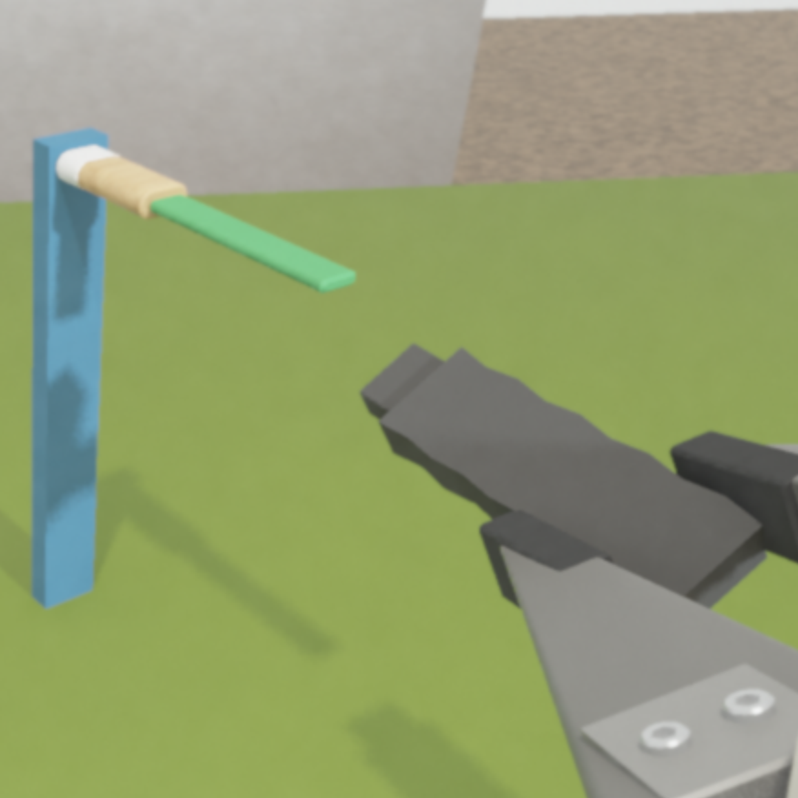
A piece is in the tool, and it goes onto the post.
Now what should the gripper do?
Swing the piece's back end 4° toward the top of the picture and 3° further from the camera, pivoting on its leading end. Twist it 33° clockwise, as seen from its back end. Move the piece 11.2 mm toward the top of the picture and 2.9 mm nearer to the camera. Then slide it straight on.
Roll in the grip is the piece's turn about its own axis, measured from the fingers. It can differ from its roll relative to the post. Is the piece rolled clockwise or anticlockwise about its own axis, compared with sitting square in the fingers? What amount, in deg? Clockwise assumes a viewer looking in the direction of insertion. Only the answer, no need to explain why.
Anticlockwise, 11°
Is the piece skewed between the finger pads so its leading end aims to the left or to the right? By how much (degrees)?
Left, 16°
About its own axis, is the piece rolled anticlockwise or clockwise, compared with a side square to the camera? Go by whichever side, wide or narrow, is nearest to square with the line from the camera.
Clockwise
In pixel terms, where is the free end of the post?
[340, 283]
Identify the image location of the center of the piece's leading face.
[390, 378]
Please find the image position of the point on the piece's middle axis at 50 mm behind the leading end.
[620, 522]
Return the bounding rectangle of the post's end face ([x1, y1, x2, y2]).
[324, 276, 355, 290]
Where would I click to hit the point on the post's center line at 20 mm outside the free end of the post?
[422, 321]
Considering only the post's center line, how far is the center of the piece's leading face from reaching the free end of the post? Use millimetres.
18.0 mm
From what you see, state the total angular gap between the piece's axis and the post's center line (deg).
5°
